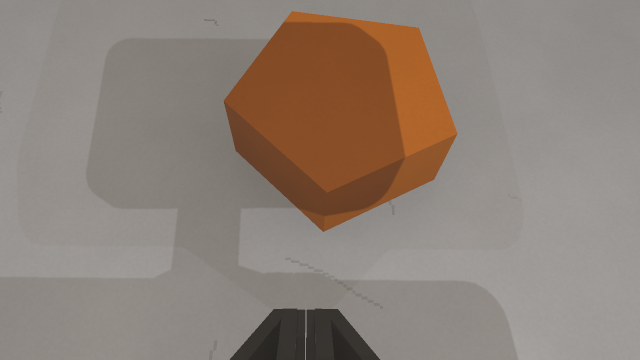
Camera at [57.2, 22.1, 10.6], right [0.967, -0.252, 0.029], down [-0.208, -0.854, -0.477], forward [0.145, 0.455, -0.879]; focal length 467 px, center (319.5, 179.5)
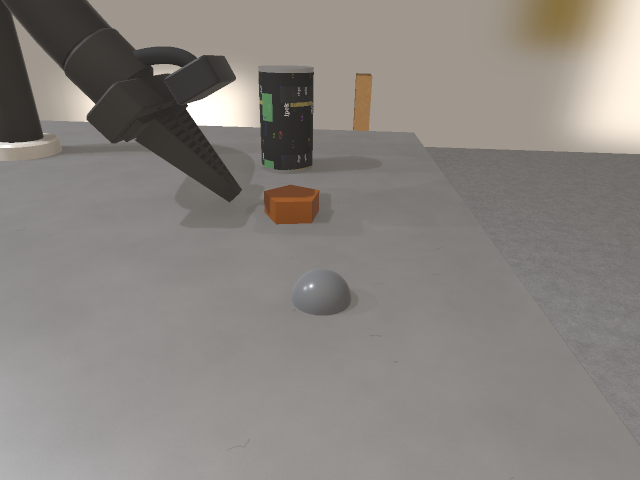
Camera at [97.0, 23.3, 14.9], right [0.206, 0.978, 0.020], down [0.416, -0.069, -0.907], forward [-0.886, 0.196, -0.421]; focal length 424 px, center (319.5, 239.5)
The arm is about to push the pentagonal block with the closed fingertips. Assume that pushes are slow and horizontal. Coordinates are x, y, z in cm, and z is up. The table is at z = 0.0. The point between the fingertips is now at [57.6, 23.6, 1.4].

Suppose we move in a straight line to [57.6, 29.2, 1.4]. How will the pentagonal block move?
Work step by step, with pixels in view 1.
The push goes from [305, 341] to [252, 109].
In view 1, it goes mostly up.
The center of mass is at [340, 114]. Projected to the push's height, it's at [341, 106].
The push's line passes left of the center of mass.
Pushing up, left of the center of mass, turns it clockwise.
Answer: It slides, and turns clockwise by about 25° (seen from above).
